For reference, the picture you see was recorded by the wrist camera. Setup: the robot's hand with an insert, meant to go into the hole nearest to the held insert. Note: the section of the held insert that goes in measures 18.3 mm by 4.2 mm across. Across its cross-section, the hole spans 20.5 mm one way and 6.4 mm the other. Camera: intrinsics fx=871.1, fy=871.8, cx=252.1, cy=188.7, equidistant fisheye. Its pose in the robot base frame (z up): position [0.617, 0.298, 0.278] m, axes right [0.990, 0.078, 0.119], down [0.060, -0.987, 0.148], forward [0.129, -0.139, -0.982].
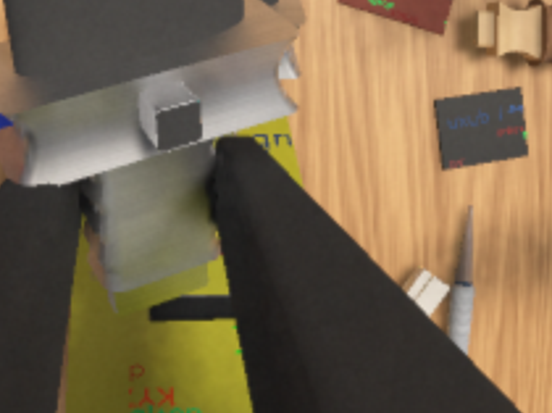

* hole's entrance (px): (201, 307)
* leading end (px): (159, 295)
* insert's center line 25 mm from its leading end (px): (147, 186)
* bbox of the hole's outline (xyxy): [150, 294, 254, 320]
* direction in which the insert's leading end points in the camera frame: [0.01, 0.80, 0.61]
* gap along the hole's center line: 11.2 mm
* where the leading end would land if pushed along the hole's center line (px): (160, 334)
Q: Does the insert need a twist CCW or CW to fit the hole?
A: It needs a 22° twist CW.
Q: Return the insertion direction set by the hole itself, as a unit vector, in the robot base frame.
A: [0.07, -0.85, -0.52]
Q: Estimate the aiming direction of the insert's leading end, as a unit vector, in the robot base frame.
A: [0.14, -0.87, -0.48]
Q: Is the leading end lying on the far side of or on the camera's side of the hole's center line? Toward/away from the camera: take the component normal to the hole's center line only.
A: camera's side
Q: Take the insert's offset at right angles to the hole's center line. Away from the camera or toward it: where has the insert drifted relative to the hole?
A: Toward it
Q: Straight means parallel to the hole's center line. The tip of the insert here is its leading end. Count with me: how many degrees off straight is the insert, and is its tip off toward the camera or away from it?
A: 3 degrees, toward the camera.
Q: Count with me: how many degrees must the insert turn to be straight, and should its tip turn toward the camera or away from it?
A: 3 degrees, away from the camera.
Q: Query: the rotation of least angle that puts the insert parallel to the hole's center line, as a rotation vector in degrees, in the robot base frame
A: [3, 2, -3]
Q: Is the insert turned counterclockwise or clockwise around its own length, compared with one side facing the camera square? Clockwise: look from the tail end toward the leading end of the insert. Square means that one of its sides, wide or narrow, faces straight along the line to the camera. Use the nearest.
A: counterclockwise
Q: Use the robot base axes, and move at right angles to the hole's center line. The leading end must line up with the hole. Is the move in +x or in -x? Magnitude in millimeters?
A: 8.2 mm +x
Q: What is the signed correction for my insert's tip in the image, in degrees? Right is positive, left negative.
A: -4°
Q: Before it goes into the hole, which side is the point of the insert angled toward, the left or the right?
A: It's angled toward the right.
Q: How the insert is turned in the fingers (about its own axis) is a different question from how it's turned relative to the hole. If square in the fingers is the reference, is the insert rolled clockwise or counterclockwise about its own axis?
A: counterclockwise
